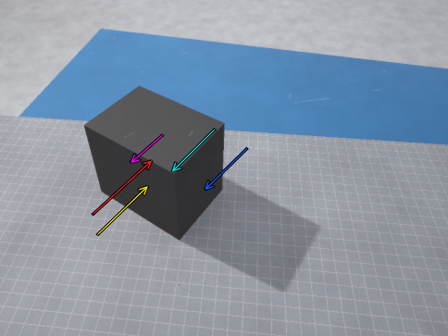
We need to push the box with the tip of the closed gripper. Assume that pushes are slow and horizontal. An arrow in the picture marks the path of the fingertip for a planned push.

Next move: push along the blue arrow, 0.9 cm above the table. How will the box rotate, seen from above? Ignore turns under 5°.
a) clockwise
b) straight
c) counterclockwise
a
